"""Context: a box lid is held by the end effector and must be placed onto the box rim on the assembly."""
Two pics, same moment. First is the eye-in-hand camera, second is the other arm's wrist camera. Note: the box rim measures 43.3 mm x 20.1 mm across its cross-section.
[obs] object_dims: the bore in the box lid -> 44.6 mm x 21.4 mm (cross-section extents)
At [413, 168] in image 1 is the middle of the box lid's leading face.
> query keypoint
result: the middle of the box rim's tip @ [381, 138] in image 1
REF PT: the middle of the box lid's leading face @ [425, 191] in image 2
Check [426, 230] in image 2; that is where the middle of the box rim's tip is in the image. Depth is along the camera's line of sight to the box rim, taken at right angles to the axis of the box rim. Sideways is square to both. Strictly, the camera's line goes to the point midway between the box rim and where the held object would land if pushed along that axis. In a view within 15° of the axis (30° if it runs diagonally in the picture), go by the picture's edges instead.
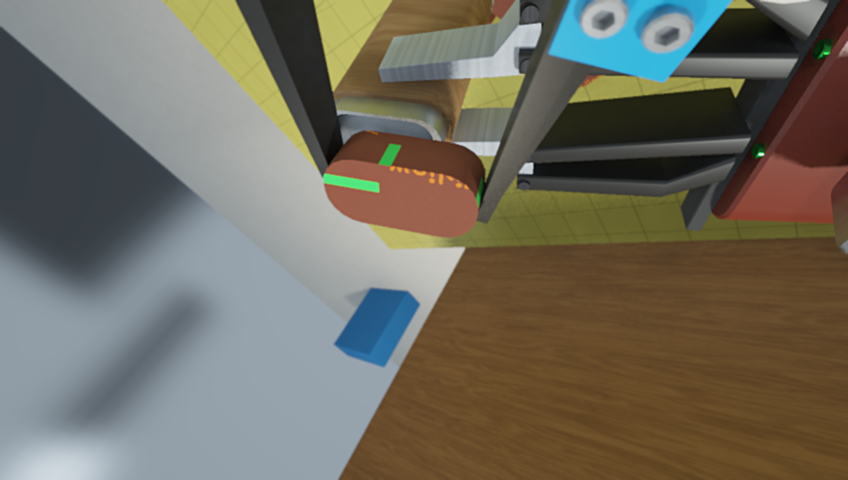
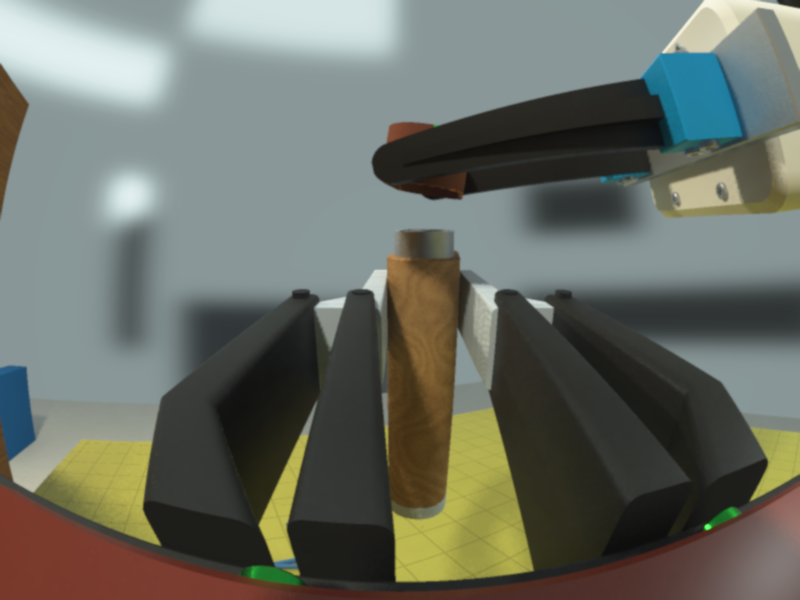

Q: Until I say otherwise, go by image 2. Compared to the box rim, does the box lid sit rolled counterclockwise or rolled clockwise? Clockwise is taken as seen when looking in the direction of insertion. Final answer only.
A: clockwise

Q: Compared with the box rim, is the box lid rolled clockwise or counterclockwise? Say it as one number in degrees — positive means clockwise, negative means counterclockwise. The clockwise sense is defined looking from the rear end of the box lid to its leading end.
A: 2

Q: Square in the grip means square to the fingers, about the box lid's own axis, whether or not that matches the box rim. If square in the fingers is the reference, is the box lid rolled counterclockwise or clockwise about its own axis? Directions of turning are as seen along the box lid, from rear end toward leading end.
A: counterclockwise

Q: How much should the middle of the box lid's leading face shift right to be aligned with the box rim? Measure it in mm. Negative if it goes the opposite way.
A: 0.4

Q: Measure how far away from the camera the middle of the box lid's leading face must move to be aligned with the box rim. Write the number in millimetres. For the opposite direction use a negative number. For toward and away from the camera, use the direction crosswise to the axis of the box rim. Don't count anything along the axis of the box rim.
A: 15.0

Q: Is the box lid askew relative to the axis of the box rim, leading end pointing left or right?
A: left

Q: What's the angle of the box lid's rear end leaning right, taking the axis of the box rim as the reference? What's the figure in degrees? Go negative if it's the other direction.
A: 8

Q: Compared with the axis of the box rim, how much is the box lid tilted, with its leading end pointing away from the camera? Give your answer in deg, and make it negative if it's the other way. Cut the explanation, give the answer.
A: 1

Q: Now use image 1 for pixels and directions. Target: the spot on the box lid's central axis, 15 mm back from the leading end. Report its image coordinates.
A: [400, 197]

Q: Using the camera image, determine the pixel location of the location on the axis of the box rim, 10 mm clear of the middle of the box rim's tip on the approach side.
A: [372, 157]

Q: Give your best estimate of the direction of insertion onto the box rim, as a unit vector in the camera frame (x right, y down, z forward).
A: [0.24, -0.79, 0.57]

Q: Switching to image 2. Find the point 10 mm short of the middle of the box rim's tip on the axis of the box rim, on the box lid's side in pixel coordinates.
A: [426, 202]

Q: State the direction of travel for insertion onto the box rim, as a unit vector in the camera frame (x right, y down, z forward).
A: [-0.01, 0.98, 0.21]

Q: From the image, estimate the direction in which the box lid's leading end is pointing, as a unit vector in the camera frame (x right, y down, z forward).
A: [-0.15, 0.96, 0.23]

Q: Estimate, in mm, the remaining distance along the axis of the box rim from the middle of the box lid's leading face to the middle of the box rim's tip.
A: 13.1 mm

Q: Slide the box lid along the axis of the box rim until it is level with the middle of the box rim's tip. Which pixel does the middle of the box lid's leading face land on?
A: [425, 231]

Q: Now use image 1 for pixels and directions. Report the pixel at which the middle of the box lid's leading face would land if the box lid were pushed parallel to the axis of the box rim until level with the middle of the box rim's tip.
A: [422, 142]

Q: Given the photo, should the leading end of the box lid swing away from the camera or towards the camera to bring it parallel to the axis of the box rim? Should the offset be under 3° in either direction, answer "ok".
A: towards

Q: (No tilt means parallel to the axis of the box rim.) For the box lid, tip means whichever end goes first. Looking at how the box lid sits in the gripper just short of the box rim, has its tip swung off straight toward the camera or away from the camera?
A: Its tip has swung 8° away from the camera.
